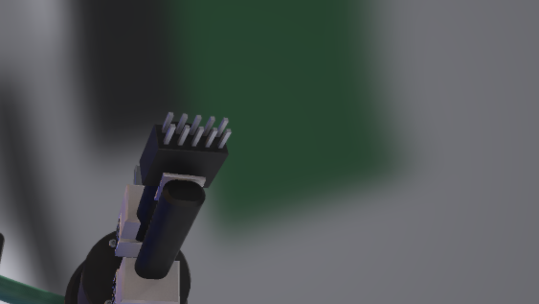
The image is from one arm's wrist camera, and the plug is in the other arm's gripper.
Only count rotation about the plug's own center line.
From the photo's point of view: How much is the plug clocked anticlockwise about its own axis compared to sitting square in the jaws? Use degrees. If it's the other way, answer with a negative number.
+7
